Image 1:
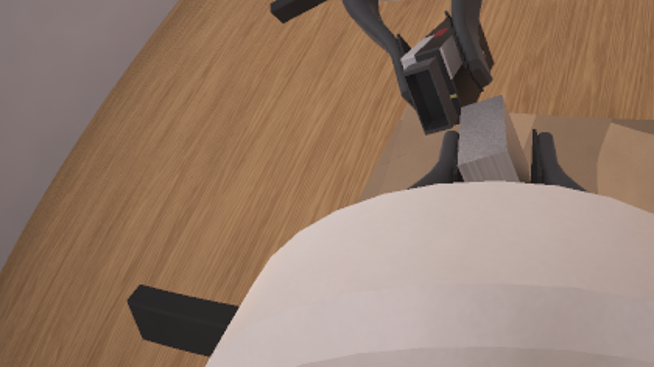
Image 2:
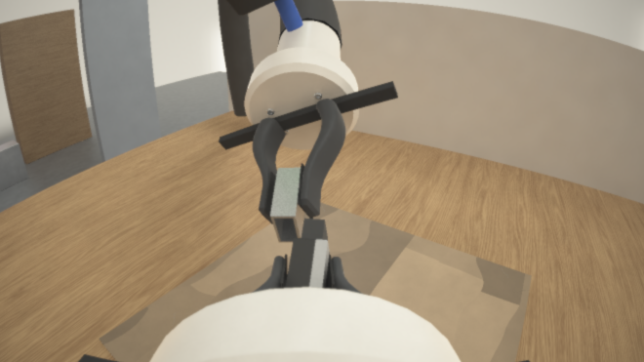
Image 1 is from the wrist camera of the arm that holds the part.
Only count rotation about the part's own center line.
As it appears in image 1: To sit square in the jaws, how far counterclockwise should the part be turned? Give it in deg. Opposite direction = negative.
-20

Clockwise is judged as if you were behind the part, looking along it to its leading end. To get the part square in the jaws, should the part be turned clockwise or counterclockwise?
Clockwise

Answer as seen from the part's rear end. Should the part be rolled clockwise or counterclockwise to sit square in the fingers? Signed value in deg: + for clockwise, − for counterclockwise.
20

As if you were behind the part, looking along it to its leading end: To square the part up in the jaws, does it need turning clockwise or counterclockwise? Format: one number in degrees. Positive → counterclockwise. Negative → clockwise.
-20
